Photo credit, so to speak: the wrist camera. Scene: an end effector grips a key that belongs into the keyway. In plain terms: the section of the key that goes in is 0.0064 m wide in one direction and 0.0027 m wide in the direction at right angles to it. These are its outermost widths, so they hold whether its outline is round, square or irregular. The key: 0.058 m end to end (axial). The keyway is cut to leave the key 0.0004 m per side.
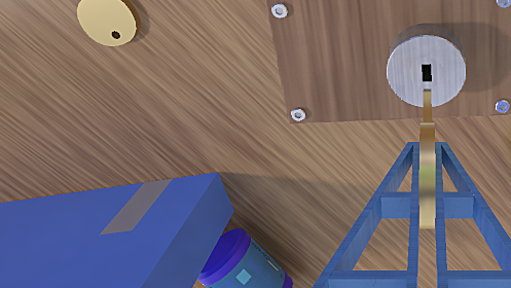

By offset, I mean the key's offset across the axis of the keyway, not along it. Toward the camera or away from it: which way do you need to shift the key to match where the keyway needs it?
Toward

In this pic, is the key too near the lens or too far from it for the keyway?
Too far
